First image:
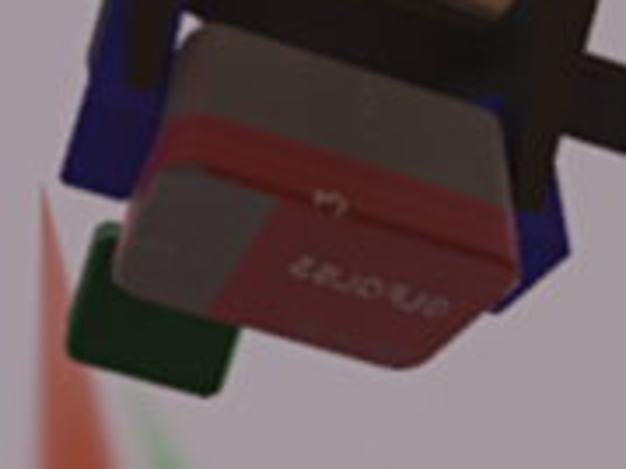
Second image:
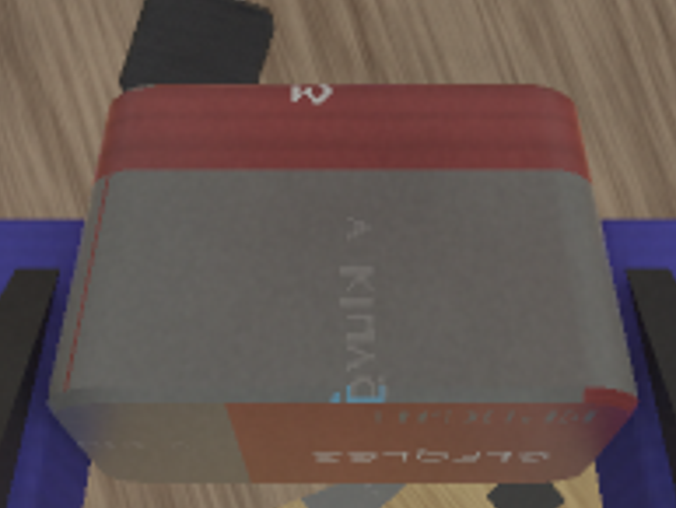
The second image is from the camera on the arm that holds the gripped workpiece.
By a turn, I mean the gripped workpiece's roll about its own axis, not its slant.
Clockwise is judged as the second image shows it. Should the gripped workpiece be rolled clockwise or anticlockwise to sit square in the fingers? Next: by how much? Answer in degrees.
0 degrees
